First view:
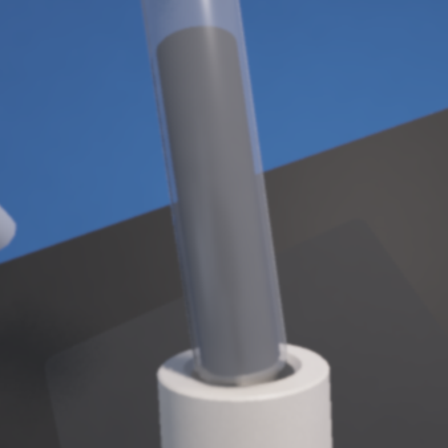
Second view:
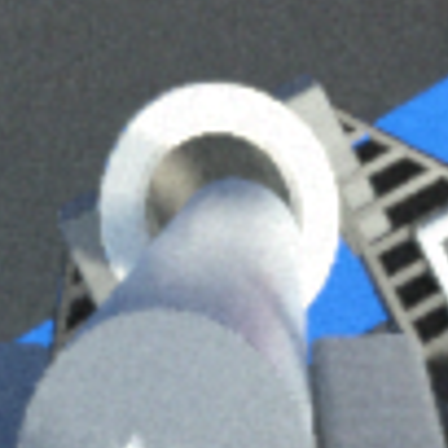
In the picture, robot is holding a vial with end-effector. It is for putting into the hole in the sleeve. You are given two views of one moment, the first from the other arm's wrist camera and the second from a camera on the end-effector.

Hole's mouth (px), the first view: (242, 363)
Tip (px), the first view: (242, 367)
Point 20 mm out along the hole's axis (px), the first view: (237, 262)
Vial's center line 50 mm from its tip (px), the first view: (203, 94)
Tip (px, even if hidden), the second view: (236, 245)
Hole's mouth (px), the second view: (218, 209)
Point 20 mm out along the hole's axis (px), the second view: (224, 219)
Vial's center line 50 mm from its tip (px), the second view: (216, 310)
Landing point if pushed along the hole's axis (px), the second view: (236, 245)
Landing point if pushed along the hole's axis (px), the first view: (242, 372)
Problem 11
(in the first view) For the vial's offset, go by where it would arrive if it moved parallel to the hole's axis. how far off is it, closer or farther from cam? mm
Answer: closer, 5.0 mm
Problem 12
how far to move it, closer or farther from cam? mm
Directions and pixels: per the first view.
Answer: farther, 5.0 mm
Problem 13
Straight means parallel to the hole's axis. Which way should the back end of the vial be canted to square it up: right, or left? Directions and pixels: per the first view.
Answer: It should be canted right.
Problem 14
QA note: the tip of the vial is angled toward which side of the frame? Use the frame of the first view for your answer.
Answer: Right
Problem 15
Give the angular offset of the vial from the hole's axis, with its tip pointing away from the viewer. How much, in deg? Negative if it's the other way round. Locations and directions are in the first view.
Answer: -1
